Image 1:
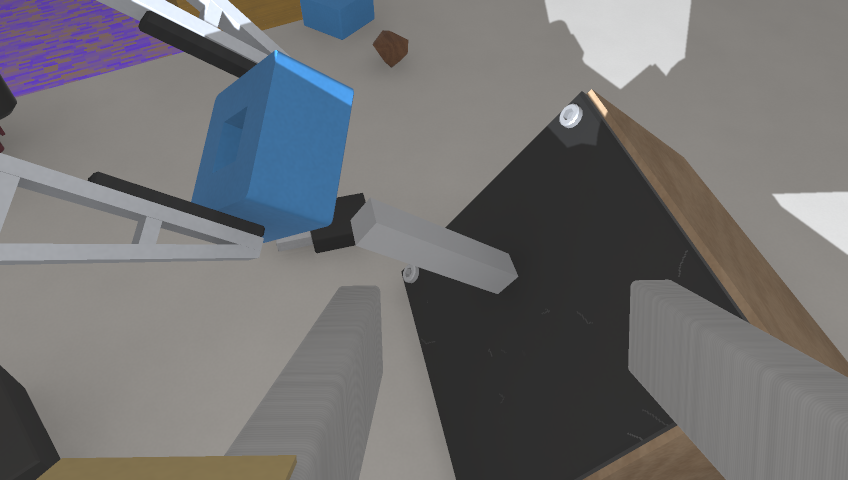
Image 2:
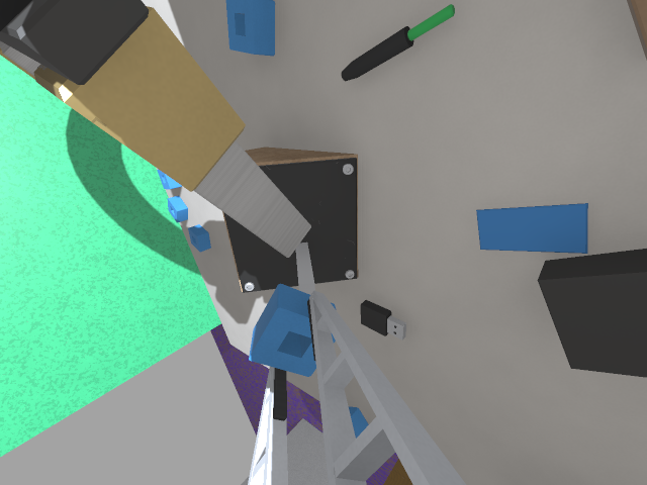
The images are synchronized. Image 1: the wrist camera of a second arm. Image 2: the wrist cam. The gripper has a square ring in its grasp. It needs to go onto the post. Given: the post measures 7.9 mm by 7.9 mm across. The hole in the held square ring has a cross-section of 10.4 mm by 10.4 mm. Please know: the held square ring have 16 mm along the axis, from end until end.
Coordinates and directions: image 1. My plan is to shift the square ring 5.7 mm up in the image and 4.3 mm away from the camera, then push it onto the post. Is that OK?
No. That move goes the wrong way. Turn the square ring 33 degrees counterclockwise, as seen from its back end. Shift the square ring 5.7 mm down in the image and 4.3 mm away from the camera. Then guide it straight on.
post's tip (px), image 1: (363, 221)
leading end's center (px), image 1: (306, 169)
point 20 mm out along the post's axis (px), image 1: (281, 190)
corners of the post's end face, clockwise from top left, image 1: (370, 197), (376, 222), (355, 245), (350, 220)
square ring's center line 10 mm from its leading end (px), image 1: (259, 151)
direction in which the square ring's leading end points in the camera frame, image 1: [0.75, 0.26, 0.61]
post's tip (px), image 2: (307, 290)
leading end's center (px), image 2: (294, 317)
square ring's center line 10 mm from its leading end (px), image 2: (294, 333)
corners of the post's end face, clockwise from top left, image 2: (298, 284), (314, 282), (315, 295), (300, 297)
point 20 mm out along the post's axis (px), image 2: (310, 318)
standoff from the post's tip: 18.4 mm
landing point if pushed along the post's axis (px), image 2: (292, 291)
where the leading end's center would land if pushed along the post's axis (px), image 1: (382, 200)
